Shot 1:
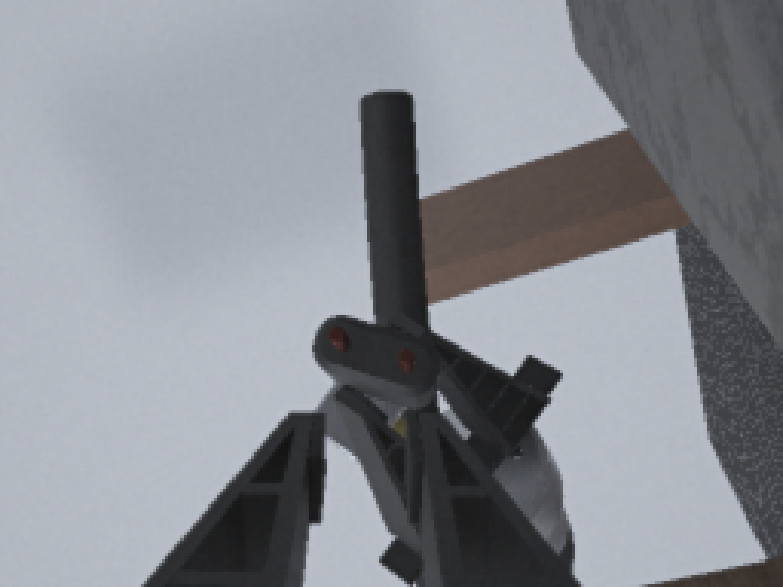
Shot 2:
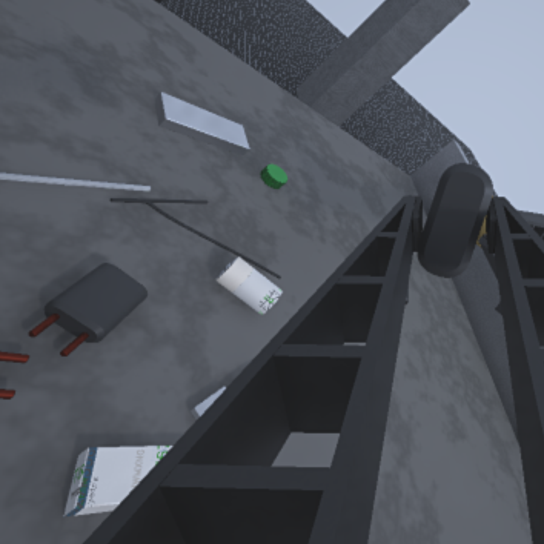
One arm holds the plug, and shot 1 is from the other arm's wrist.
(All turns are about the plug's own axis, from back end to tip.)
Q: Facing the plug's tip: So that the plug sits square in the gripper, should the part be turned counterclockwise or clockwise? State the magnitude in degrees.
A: clockwise, 18 degrees
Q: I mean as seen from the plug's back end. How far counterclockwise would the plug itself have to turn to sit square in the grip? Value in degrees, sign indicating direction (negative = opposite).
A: 18
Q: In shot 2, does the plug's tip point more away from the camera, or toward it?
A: away
